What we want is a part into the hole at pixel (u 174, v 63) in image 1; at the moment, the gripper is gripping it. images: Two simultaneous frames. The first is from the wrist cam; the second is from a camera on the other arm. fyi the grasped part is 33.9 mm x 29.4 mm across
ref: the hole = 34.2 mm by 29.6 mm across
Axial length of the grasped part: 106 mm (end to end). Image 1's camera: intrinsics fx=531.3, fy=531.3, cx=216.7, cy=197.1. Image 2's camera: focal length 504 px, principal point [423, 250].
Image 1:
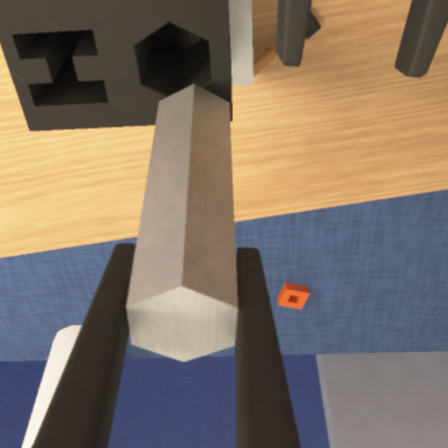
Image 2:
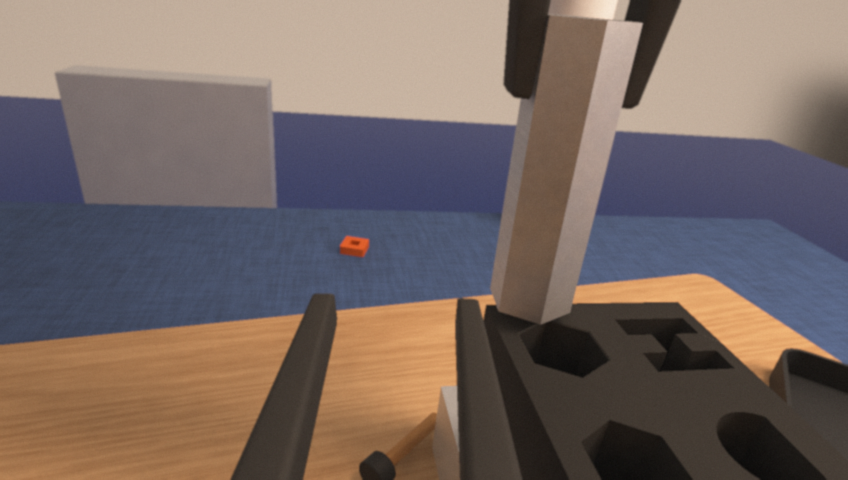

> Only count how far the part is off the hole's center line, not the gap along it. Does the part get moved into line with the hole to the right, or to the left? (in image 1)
left

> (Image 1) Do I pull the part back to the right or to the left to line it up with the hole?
left

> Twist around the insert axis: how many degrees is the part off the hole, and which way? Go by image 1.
5°, clockwise

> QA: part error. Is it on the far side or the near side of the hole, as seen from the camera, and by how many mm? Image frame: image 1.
Far side, 21.4 mm

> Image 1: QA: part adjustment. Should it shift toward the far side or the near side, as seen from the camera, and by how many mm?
Near side, 21.4 mm
